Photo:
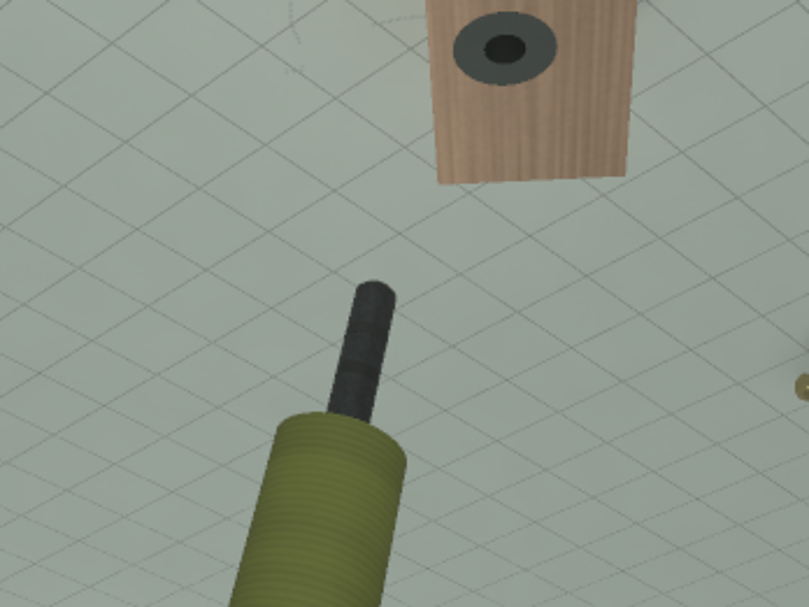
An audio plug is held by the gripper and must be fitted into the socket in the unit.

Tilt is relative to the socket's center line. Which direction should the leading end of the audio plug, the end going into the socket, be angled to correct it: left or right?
left
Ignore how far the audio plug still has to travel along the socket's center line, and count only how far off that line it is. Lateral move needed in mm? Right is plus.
12.4 mm
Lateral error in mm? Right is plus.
-12.4 mm
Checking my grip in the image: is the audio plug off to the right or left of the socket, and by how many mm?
Left, 12.4 mm
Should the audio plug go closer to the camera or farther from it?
Closer
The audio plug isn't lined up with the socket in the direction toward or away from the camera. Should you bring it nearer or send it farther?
Nearer
